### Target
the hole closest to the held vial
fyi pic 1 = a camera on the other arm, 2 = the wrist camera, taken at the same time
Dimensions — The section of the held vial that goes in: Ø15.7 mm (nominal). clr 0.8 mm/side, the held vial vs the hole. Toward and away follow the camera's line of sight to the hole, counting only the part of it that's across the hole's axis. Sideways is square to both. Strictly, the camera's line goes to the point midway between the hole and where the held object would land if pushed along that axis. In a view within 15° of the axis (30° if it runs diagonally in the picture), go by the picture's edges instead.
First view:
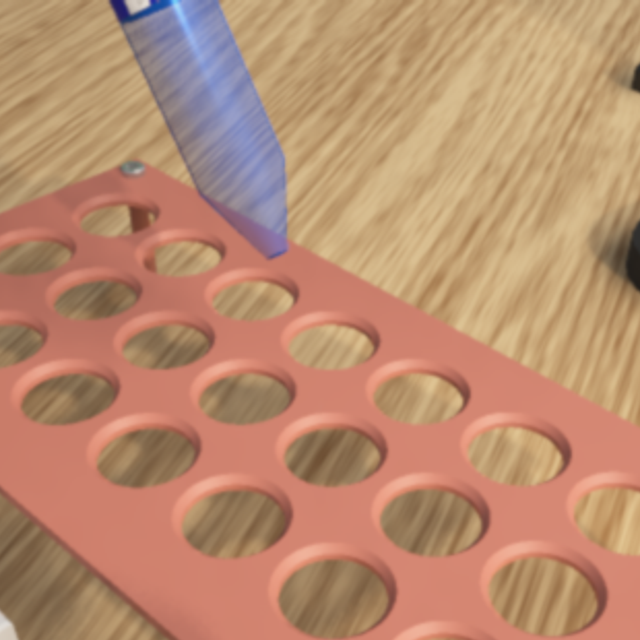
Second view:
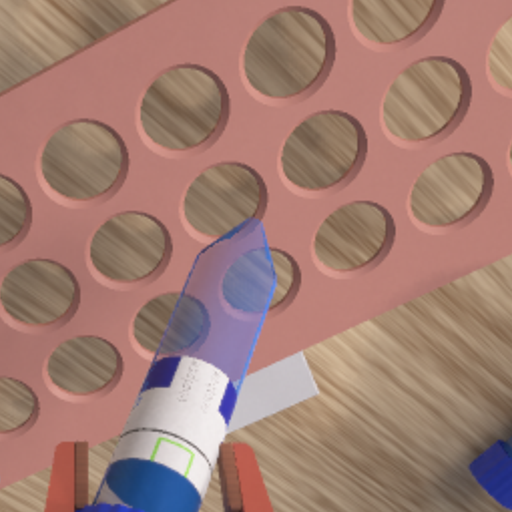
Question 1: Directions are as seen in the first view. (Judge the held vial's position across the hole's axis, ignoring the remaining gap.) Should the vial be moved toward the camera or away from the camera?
toward the camera
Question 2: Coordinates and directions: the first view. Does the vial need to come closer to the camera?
Yes.
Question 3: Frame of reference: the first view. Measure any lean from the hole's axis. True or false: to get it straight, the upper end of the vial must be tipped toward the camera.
True
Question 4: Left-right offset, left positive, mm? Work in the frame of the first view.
-7.5 mm
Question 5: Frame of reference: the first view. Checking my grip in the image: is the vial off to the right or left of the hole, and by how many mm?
Right, 7.5 mm
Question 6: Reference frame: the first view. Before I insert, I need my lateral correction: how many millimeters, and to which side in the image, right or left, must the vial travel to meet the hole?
7.5 mm, left
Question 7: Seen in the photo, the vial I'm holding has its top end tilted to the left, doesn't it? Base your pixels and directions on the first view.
Yes
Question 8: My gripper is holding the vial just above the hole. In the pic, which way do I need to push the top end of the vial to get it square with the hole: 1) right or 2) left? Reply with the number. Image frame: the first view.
1
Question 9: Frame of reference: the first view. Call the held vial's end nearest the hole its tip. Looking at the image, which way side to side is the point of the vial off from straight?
Right
